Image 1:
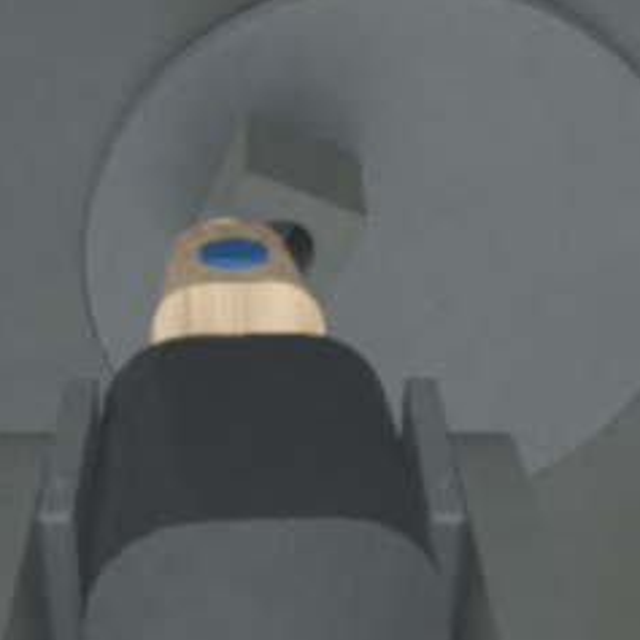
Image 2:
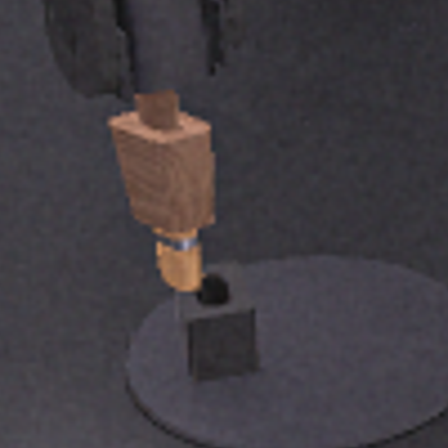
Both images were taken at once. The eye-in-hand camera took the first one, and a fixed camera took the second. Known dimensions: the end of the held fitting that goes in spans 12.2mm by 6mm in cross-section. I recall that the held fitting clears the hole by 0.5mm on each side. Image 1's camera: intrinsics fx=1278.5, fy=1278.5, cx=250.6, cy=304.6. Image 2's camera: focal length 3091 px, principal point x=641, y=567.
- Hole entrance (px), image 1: x=271, y=271
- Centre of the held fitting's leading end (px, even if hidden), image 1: x=223, y=261
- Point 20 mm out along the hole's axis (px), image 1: x=271, y=374
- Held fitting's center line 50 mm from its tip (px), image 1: x=247, y=498
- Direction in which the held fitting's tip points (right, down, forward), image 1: [-0.06, -0.39, 0.92]
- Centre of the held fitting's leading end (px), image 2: x=183, y=284
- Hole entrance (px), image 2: x=211, y=290
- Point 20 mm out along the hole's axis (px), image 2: x=202, y=210
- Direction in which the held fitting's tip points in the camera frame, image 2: [0.07, 0.89, 0.45]
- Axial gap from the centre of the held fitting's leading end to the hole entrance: 2.4 mm
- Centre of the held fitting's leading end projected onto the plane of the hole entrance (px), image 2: x=184, y=293
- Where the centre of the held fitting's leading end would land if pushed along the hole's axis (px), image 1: x=224, y=250
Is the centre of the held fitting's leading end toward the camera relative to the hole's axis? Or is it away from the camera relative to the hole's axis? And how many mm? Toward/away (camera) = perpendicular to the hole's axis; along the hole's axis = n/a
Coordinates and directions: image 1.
Toward, 2.6 mm
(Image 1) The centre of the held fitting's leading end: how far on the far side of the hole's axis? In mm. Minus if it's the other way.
-2.6
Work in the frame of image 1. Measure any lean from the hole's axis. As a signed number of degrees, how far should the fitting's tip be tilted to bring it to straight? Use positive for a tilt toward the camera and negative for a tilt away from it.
+10°
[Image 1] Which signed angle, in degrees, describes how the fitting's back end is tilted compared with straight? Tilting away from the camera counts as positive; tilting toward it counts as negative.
-10°
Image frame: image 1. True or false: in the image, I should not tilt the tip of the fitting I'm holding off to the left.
True
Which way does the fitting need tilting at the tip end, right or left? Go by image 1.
Right
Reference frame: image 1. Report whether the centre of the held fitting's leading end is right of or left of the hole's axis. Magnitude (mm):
Left, 5.4 mm
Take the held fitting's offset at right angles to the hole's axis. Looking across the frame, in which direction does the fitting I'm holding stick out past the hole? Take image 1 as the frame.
To the left.
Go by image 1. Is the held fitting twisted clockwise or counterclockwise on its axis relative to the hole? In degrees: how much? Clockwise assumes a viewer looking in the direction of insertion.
Counterclockwise, 23 degrees
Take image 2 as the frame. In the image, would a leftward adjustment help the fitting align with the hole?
No
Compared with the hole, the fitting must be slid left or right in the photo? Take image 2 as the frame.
Right
